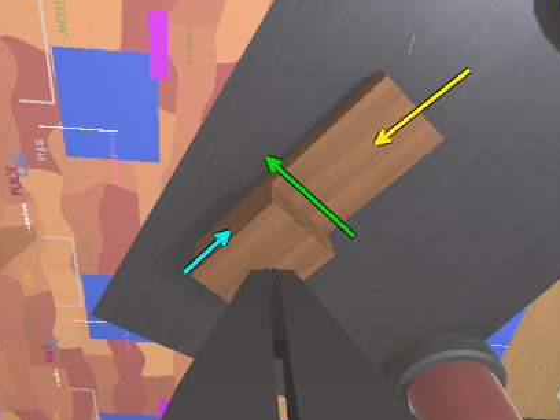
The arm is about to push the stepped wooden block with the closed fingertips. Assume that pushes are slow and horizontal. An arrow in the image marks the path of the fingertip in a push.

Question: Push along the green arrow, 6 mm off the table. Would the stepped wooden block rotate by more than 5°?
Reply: Yes.
